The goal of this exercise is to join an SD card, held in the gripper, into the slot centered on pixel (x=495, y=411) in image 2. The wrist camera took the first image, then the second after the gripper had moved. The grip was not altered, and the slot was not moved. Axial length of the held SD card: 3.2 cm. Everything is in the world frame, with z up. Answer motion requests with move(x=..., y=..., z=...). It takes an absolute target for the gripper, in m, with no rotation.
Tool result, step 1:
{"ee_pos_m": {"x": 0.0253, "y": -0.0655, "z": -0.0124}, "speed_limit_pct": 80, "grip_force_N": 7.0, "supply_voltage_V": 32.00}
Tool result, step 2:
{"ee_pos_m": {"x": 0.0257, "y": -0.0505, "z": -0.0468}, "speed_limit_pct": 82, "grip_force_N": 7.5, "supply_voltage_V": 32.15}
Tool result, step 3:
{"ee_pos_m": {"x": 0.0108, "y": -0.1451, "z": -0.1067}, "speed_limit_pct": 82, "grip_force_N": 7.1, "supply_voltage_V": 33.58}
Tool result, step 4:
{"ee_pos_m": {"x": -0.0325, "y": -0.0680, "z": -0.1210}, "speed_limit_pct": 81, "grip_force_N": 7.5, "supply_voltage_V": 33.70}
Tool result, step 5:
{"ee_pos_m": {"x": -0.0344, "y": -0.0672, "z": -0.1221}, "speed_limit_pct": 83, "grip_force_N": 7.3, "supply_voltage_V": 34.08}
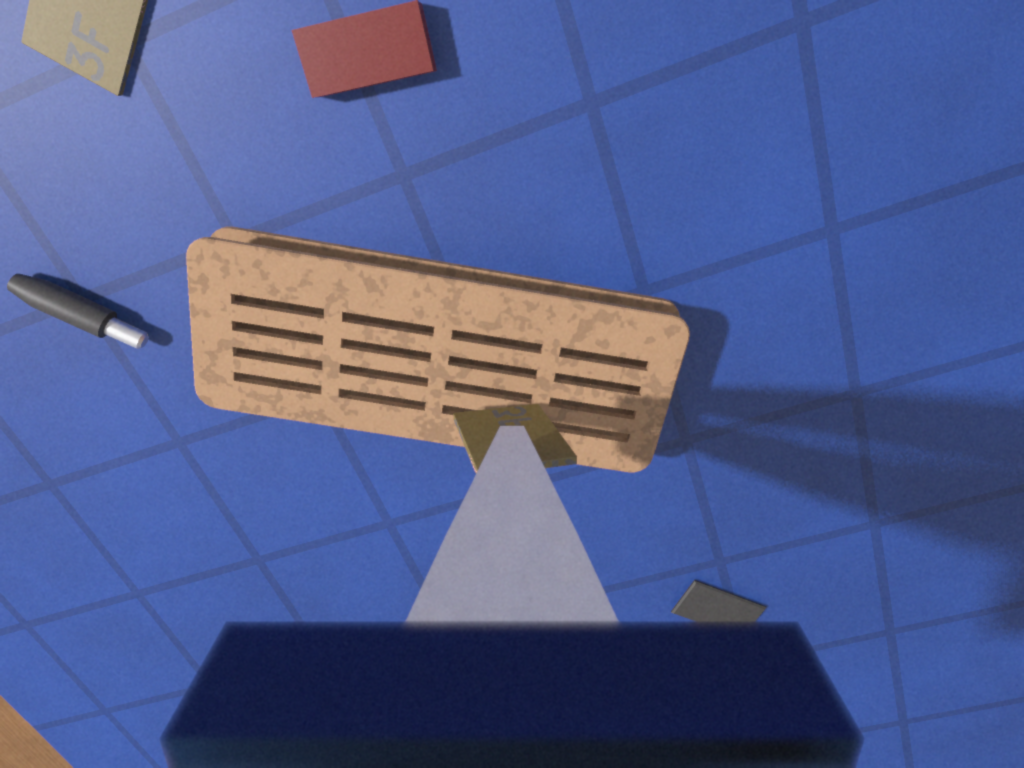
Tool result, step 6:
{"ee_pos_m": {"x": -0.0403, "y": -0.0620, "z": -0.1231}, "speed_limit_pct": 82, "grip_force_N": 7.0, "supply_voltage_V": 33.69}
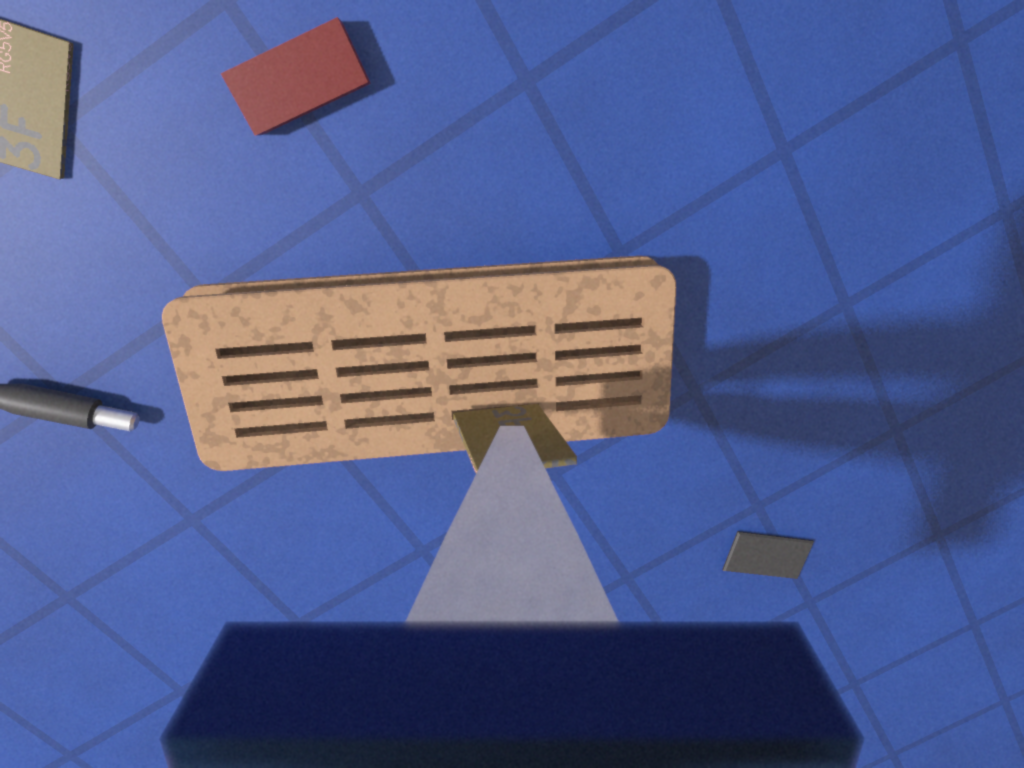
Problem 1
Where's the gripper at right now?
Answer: {"x": -0.0403, "y": -0.0620, "z": -0.1231}
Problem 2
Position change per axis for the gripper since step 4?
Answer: {"x": -0.0078, "y": 0.0060, "z": -0.0021}
